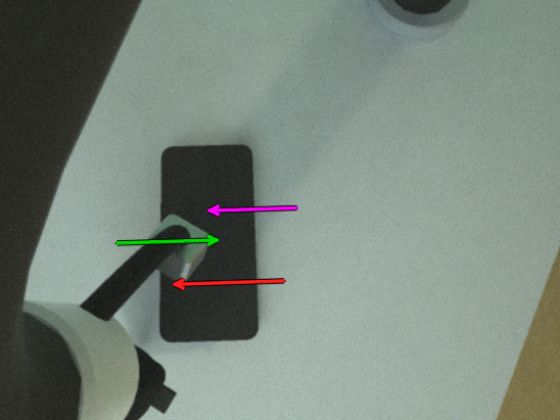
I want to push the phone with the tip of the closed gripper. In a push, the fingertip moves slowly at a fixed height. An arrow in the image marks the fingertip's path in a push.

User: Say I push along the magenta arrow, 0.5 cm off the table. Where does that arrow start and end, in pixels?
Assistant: From (296, 207) to (209, 210)

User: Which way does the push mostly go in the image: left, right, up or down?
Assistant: left

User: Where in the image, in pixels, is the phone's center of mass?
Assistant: (208, 239)

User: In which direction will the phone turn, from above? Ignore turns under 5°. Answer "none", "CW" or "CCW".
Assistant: CCW
